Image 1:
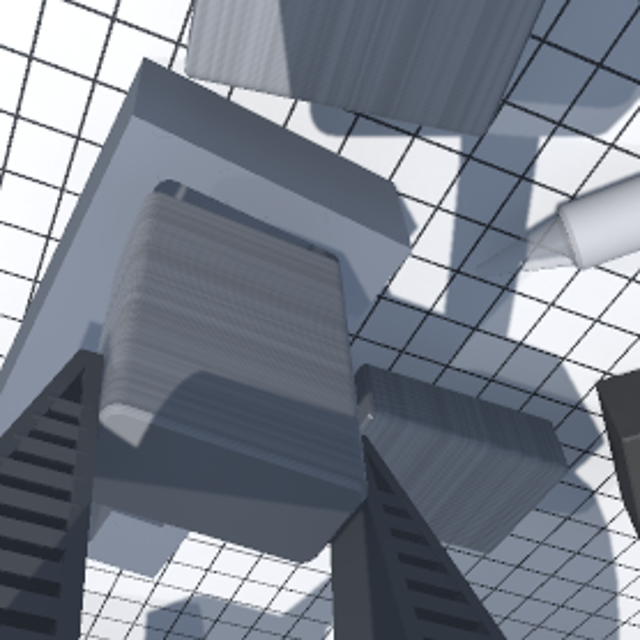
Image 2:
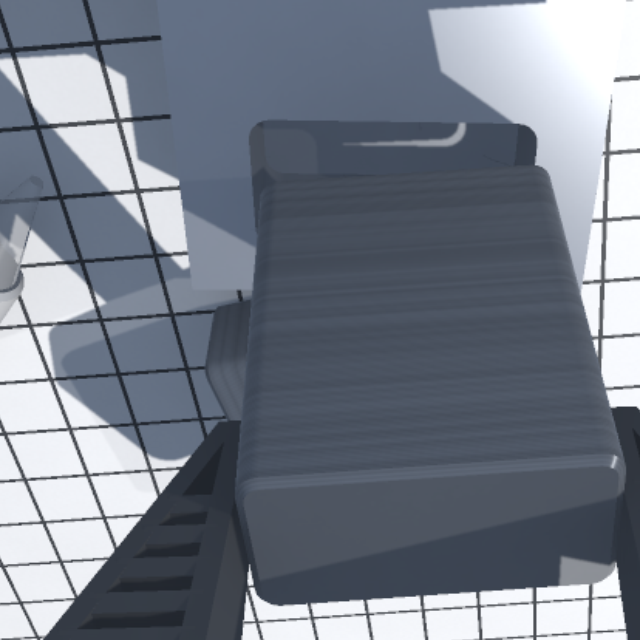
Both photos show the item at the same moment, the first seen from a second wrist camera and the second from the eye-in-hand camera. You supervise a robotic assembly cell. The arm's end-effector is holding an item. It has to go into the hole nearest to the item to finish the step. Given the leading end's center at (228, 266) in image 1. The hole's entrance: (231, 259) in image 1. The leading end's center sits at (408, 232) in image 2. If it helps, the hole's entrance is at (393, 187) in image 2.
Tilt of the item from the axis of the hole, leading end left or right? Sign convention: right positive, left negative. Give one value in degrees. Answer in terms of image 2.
-1
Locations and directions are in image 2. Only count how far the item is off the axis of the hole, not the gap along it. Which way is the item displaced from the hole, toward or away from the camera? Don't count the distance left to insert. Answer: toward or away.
away
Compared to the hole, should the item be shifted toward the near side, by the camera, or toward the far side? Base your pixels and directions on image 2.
Toward the near side, 2.6 mm.
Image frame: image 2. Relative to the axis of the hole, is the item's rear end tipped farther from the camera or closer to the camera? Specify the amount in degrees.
0°
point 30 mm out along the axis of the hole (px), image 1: (231, 362)
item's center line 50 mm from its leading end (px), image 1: (218, 470)
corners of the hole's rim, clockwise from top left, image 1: (161, 174), (345, 259), (292, 332), (118, 258)
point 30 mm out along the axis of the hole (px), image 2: (396, 323)
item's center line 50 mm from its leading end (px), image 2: (431, 506)
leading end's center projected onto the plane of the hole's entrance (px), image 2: (407, 203)
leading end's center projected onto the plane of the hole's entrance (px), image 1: (228, 245)
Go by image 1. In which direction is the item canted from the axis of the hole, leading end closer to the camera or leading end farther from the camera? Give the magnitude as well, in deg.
0°
